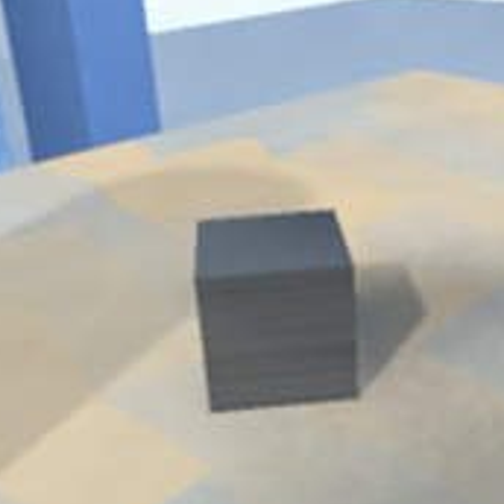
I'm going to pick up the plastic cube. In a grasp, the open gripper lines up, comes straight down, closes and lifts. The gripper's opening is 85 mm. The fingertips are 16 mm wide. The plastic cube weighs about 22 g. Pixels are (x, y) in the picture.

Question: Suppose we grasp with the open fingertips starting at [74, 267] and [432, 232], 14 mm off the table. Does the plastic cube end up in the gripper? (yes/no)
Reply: no
